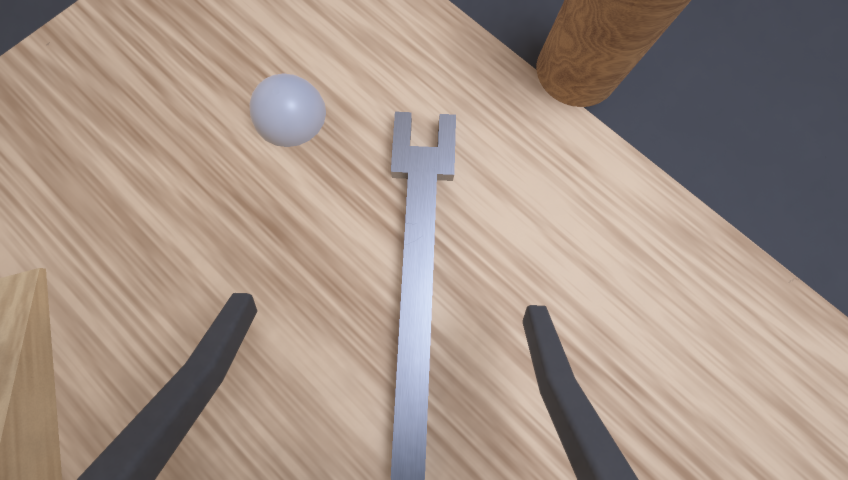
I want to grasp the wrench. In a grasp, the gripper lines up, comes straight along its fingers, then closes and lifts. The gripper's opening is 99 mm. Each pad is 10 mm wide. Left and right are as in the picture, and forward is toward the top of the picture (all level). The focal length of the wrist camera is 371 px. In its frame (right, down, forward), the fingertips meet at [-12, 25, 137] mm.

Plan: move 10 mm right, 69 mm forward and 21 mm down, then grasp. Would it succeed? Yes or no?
No

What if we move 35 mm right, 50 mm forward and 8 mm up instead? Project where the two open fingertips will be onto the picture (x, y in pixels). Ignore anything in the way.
[353, 167] and [614, 179]

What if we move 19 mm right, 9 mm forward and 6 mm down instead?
[312, 279] and [566, 290]

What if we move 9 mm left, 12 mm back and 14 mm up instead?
[203, 338] and [510, 350]

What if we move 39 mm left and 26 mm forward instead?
[158, 235] and [419, 246]

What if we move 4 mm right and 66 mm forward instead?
[280, 137] and [524, 148]
